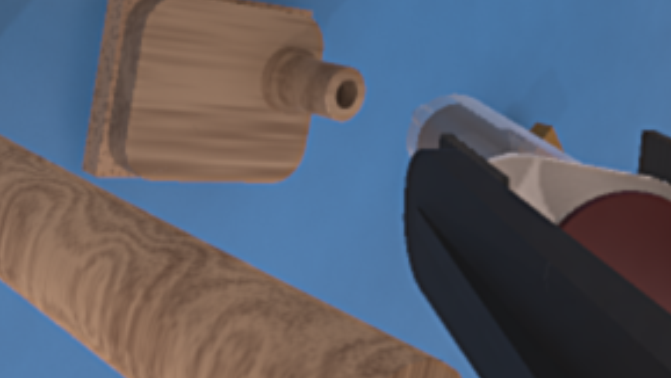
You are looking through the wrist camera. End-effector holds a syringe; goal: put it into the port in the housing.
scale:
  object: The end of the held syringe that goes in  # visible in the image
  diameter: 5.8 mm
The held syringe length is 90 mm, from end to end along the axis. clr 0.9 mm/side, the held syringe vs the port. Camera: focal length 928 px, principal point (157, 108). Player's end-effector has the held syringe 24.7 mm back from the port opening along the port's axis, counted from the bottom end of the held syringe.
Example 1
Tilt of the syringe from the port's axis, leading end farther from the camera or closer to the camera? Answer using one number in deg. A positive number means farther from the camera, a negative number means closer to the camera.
33
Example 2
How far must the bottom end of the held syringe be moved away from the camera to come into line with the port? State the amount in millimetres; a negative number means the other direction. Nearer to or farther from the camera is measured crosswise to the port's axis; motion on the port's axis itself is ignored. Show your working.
Leading end at (422, 115), port at (346, 94)
Gap along the axis ≈ 24.7 mm
Pushed straight in, it lands at (342, 95)
Its miss has a component of 3.9 px closer to the camera
Scale that way ≈ 2.81 px/mm
Offset = 3.9 / 2.81 = 1.4 mm
=> 1.4
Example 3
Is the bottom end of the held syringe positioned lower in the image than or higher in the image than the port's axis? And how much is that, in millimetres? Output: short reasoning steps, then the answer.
Leading end at (422, 115), port at (346, 94)
Gap along the axis ≈ 24.7 mm
Pushed straight in, it lands at (342, 95)
Its miss has a component of 2.0 px down in the image
Scale that way ≈ 4.07 px/mm
Offset = 2.0 / 4.07 = 0.5 mm
=> 0.5 mm lower
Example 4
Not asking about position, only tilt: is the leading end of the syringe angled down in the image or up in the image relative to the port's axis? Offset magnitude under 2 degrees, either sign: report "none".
Up
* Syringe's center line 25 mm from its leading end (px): (459, 144)
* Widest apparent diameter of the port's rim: 31 px
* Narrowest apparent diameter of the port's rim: 21 px
